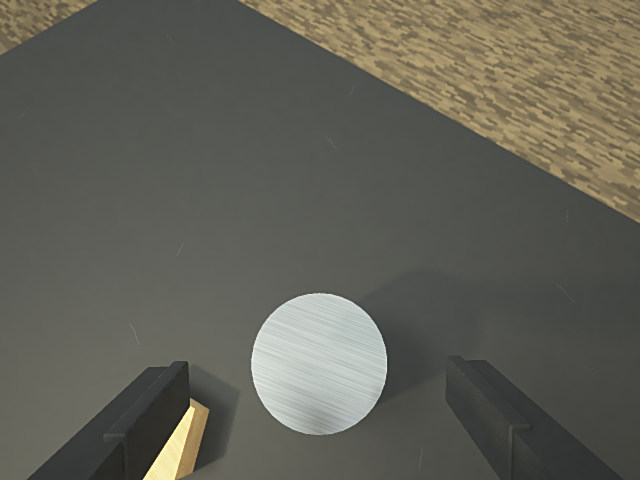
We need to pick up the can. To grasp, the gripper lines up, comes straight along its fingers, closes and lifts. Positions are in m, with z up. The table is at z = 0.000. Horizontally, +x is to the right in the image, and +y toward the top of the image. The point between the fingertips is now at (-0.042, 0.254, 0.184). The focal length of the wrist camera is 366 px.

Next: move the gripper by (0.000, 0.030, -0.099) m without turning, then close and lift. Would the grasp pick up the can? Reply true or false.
true

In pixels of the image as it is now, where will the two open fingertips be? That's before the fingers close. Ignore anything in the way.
(248, 345) and (388, 342)

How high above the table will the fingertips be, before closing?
0.084 m
